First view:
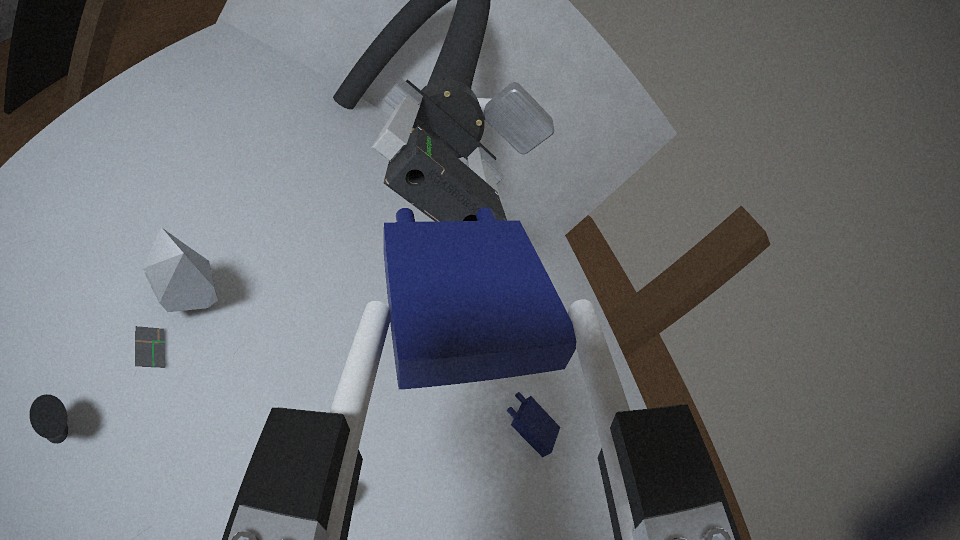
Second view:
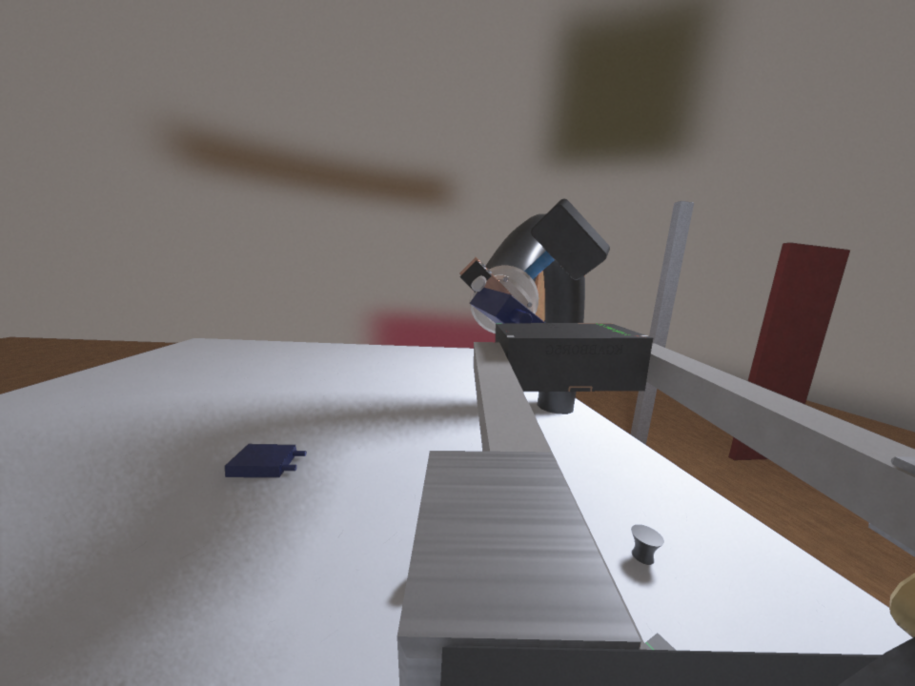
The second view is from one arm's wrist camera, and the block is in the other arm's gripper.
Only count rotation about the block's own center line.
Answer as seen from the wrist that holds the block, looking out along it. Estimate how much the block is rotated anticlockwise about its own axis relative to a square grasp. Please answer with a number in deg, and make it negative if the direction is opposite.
-10

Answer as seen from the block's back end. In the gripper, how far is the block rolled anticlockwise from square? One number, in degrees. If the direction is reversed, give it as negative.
-10

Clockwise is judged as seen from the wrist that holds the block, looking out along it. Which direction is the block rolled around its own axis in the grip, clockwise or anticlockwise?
Clockwise
